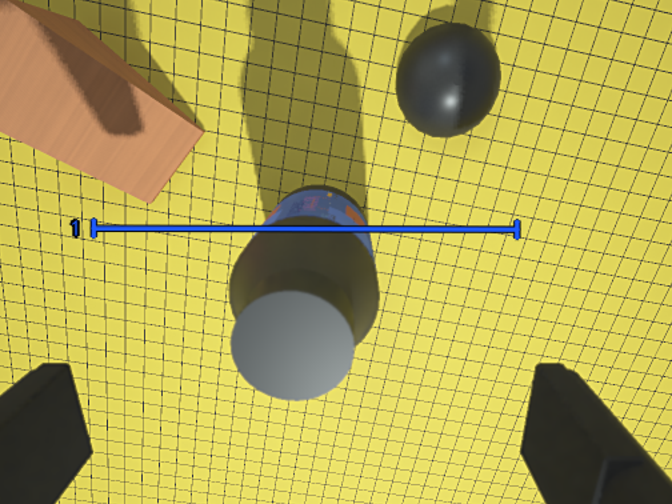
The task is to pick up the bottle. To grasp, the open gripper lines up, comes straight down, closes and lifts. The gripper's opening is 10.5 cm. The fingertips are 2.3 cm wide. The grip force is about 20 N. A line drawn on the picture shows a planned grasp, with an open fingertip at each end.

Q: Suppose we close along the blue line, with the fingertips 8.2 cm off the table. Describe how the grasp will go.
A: It slips out as the fingers close.
